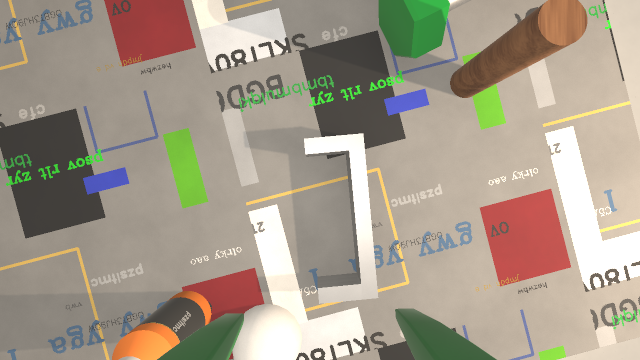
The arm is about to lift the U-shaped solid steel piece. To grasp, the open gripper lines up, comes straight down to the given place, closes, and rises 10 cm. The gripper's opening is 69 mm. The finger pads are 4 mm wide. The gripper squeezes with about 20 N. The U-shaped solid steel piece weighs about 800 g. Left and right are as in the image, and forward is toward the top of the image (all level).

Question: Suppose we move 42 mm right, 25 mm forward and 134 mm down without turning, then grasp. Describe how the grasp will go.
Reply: It's held firmly, and lifts cleanly.

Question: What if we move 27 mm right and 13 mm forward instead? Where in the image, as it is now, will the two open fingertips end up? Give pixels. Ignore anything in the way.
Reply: (304, 287) and (455, 283)

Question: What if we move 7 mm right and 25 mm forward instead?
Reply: (258, 262) and (410, 258)

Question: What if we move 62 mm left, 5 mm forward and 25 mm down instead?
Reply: (141, 285) and (268, 281)

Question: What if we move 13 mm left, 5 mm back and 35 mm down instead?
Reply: (238, 294) and (356, 291)

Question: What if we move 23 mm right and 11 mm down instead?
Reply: (295, 305) and (433, 301)

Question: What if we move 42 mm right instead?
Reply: (335, 316) and (485, 312)
